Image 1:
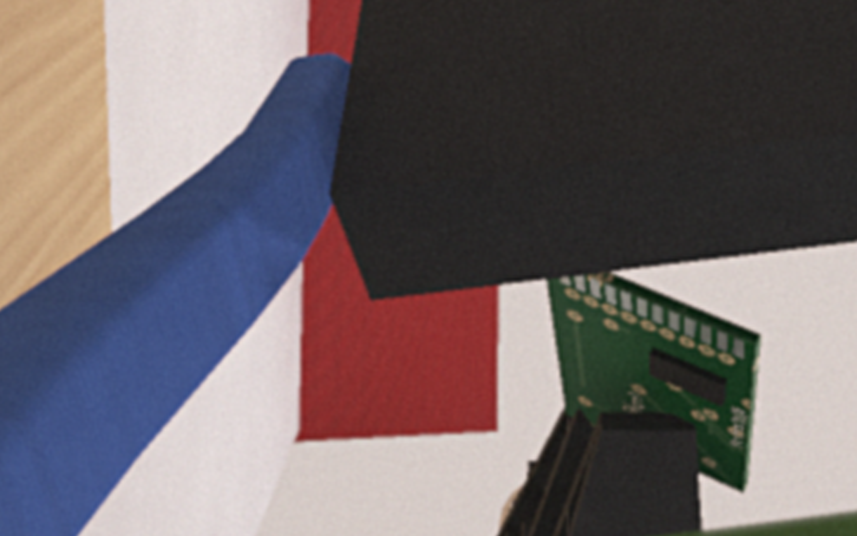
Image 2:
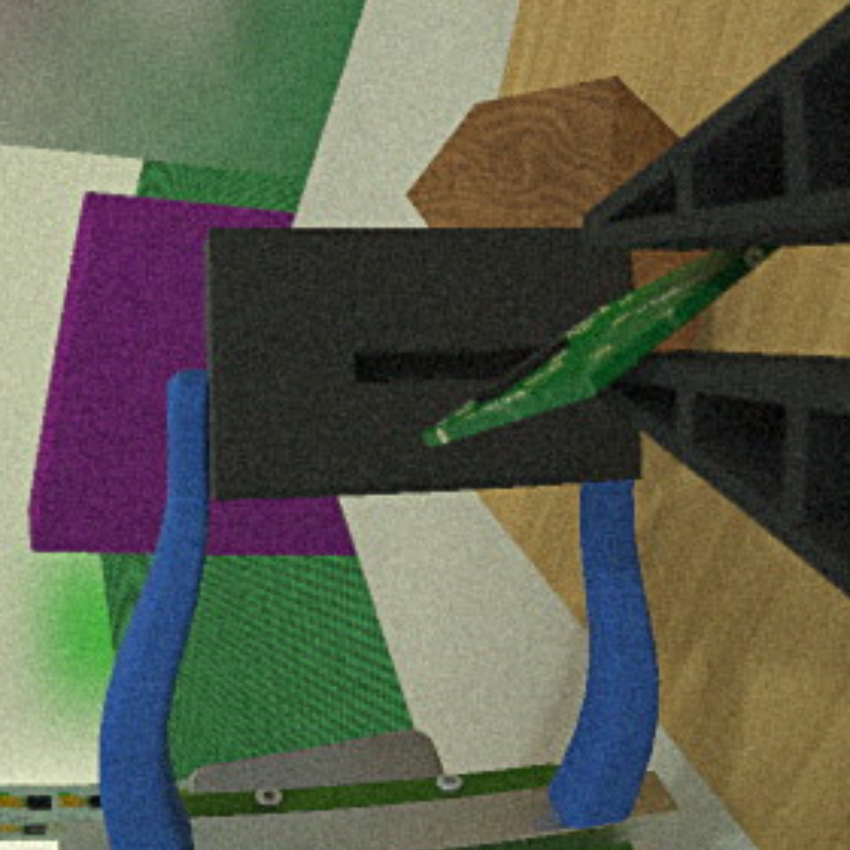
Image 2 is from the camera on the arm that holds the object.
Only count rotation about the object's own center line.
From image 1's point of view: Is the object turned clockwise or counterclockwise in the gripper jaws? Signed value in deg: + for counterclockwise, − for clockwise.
-31
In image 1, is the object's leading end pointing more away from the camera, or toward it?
toward
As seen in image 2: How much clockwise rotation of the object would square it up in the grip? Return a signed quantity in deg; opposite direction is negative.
31
